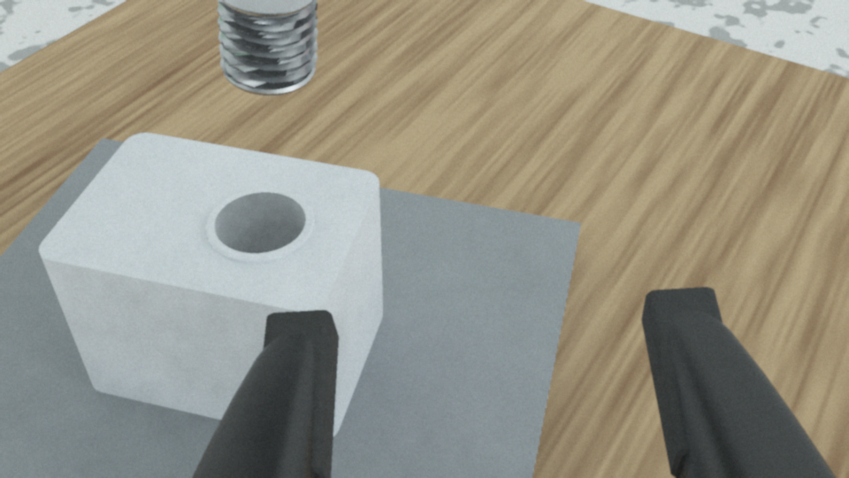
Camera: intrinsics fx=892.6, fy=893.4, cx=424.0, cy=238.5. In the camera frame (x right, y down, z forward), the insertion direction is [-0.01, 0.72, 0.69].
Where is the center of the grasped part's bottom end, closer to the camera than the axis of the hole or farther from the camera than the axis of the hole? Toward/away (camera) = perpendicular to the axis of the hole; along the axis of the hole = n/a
Farther

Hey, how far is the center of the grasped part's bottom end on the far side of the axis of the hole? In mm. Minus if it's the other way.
3

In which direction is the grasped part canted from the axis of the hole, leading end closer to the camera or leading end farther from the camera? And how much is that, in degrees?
Farther, 4 degrees

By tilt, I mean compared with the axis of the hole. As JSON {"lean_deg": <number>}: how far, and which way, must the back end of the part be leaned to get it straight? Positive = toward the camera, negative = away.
{"lean_deg": -4}

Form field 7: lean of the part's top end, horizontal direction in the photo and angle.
Right, 5°

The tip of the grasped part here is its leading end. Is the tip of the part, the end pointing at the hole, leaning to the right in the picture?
No
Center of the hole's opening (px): (260, 221)
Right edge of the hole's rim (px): (305, 215)
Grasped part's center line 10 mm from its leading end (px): (268, 20)
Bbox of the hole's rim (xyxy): [214, 192, 305, 253]
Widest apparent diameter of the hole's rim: 92 px
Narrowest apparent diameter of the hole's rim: 60 px
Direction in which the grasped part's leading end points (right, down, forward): [-0.11, 0.68, 0.72]
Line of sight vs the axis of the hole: 48 degrees
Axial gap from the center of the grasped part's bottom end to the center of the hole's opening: 33 mm
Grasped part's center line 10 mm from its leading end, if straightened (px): (262, 18)
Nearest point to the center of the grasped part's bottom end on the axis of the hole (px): (238, 81)
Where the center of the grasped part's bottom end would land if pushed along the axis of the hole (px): (286, 209)
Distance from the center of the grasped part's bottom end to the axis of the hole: 6 mm
